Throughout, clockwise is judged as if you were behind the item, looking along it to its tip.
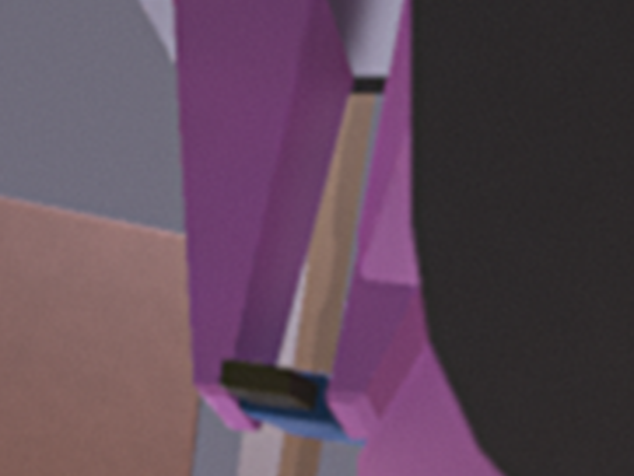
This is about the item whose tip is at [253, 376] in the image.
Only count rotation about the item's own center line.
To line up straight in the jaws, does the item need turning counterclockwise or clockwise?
Clockwise
